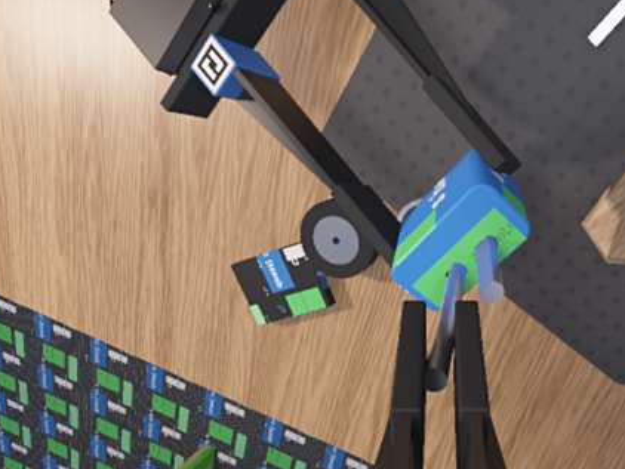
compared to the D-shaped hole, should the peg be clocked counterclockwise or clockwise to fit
clockwise
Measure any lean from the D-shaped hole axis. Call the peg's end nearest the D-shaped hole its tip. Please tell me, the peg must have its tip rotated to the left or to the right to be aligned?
To the left.
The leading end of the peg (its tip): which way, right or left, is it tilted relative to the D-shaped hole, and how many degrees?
Right, 5°
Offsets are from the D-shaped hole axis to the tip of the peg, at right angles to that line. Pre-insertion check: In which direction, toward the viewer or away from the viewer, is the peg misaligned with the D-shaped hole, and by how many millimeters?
Toward the viewer, 1.9 mm
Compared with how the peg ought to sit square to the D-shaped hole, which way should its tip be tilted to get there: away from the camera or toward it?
Toward it
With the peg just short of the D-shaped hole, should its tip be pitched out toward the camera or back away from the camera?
Out toward the camera
